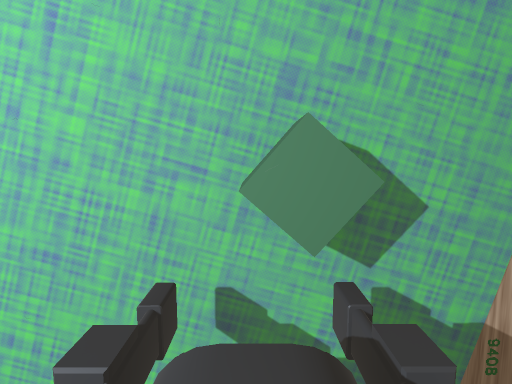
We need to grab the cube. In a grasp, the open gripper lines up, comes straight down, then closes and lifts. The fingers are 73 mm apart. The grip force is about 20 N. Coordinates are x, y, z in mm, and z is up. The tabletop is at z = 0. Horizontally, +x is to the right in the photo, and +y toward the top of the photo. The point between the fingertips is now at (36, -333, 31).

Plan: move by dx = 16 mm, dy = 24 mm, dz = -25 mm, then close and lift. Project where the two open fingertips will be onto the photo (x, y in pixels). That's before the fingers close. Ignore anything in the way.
(217, 241) and (352, 241)

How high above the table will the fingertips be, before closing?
5 mm

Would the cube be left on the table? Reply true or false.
true

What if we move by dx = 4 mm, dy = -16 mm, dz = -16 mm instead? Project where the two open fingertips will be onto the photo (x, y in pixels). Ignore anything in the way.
(193, 320) and (332, 319)

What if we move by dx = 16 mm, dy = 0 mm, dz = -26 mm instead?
(218, 282) and (350, 282)

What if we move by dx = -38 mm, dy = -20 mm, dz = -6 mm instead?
(104, 338) and (252, 338)

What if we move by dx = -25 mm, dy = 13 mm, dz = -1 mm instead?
(122, 277) and (278, 277)

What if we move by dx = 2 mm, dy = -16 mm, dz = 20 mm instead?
(171, 365) and (349, 365)
